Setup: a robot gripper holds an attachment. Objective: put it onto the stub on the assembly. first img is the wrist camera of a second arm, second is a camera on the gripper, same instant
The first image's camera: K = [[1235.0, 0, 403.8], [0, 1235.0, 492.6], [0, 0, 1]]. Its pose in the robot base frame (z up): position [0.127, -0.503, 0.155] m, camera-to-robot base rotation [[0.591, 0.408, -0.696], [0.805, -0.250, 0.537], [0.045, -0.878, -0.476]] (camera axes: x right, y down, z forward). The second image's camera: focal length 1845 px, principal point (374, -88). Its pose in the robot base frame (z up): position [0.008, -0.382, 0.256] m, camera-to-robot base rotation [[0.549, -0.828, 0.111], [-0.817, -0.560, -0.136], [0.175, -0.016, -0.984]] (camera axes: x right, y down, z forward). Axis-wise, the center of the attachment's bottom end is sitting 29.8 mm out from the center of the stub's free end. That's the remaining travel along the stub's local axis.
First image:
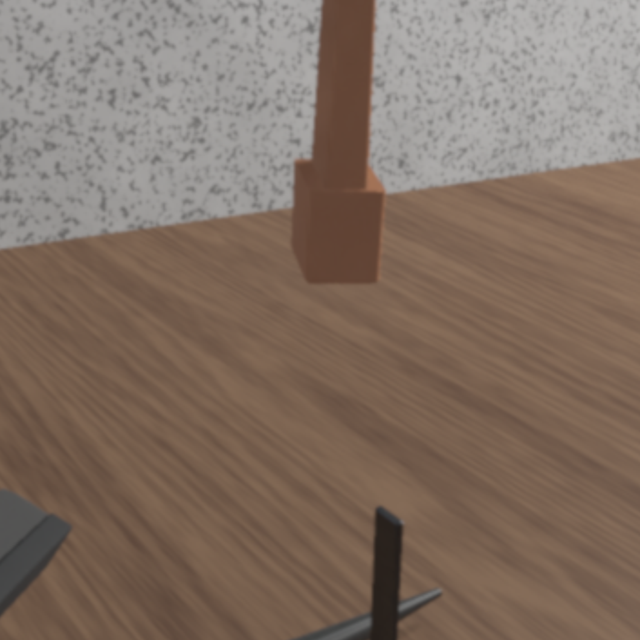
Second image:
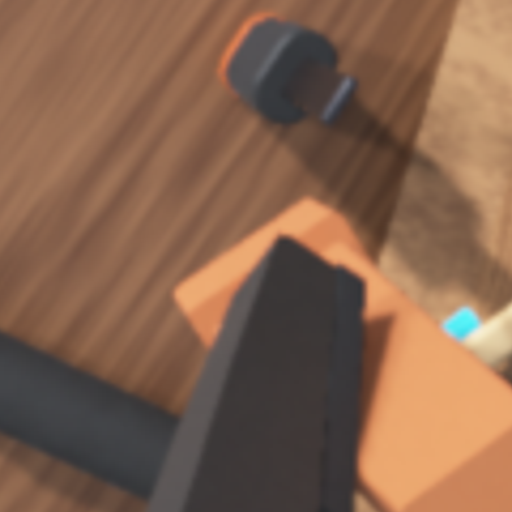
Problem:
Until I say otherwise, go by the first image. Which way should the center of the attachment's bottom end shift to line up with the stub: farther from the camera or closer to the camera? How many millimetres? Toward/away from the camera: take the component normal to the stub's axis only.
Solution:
14.4 mm closer
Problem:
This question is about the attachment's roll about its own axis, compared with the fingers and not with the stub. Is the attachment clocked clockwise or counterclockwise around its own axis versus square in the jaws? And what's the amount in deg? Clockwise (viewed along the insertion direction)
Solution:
23° clockwise
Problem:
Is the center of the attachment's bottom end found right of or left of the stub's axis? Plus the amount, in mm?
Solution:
8.5 mm left
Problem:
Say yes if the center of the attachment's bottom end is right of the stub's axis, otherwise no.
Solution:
No
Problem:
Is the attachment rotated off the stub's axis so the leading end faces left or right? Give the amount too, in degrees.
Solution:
2° left
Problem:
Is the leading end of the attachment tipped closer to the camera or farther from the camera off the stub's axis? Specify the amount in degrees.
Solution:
3° farther
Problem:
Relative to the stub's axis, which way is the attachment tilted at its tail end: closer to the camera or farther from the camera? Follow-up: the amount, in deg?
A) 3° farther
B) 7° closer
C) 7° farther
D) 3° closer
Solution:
D
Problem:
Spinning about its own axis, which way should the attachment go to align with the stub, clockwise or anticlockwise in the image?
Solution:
It should go anticlockwise.
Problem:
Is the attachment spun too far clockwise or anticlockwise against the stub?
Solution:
clockwise
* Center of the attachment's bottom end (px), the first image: (333, 264)
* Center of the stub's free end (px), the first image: (389, 513)
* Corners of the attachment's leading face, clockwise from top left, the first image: (290, 246), (359, 246), (380, 284), (305, 284)
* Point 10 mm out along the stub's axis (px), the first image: (392, 447)
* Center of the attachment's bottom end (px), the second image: (273, 291)
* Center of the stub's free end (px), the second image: (341, 101)
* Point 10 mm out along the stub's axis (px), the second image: (357, 110)
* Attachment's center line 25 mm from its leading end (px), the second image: (326, 340)
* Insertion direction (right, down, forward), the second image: [-0.17, 0.02, 0.98]
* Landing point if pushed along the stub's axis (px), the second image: (236, 235)
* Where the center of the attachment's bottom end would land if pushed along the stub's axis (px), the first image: (330, 462)
